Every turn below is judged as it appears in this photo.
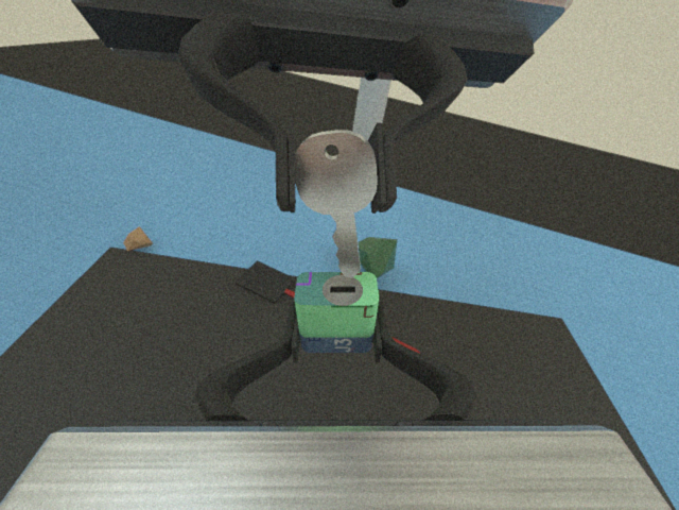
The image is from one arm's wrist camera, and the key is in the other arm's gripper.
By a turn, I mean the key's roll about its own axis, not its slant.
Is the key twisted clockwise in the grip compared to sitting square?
Yes
